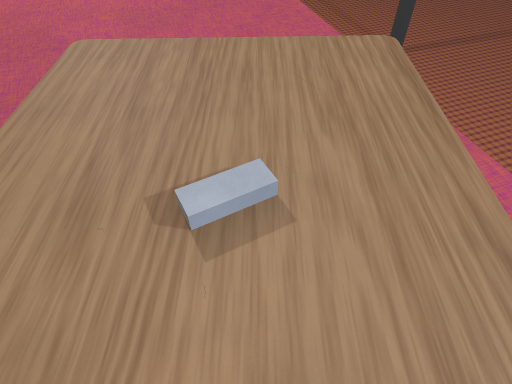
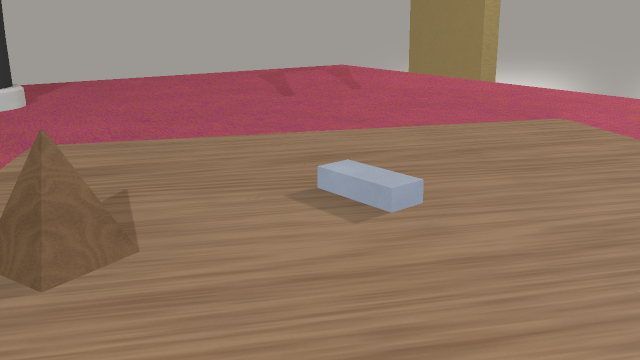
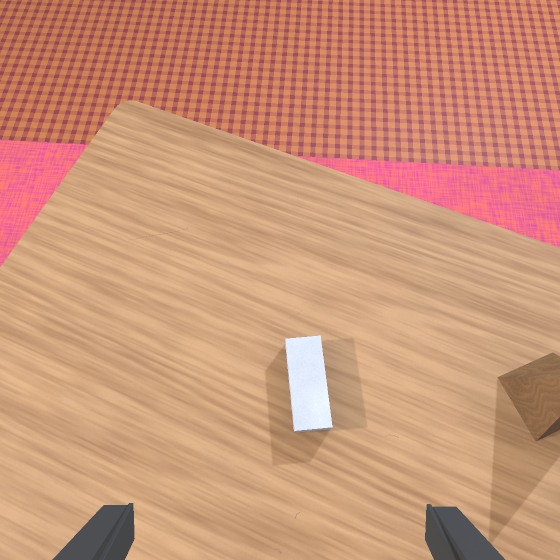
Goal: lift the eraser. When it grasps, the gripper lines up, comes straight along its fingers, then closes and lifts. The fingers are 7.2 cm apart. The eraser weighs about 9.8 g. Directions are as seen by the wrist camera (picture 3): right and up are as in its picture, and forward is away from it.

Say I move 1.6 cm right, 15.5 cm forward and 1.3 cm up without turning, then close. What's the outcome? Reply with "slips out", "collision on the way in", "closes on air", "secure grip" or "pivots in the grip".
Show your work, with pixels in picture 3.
Open fingertips: [244, 361] and [369, 361]
Their height above the table: 1.2 cm
Way in: clear.
The fingers overlap it by 0.2 cm from their tips.
Width at the pads: 2.0 cm
Once gripped, the pads press on it about 5° from head-on.
Weight: about 9.8 g
Center of mass: [307, 383]
The pads can hold that.
Answer: secure grip

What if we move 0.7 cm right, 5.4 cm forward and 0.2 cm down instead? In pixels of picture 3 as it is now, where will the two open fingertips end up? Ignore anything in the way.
[198, 449] and [397, 450]

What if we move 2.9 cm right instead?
[250, 520] and [541, 521]
